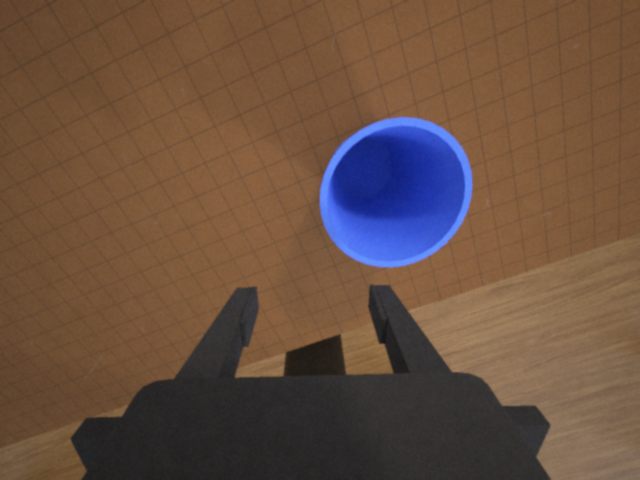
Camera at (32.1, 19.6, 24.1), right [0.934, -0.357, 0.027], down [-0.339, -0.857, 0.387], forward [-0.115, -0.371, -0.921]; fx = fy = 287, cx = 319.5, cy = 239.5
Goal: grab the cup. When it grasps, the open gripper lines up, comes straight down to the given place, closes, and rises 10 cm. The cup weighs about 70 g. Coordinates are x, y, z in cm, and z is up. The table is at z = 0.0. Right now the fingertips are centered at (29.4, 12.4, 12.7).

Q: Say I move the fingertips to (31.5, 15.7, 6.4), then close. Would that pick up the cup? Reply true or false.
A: true

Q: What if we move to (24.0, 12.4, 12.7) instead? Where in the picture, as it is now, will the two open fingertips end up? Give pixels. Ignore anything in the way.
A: (157, 332) and (264, 330)

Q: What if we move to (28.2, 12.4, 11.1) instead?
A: (243, 287) and (342, 285)

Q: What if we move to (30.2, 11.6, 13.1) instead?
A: (280, 310) and (392, 308)

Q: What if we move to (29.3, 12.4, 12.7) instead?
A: (257, 298) and (367, 296)

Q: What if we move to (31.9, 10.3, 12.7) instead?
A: (324, 314) and (430, 312)

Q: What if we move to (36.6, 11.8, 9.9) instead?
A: (393, 234) and (488, 233)

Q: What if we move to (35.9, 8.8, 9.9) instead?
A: (396, 282) and (485, 280)

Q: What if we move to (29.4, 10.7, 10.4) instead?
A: (277, 297) and (369, 295)
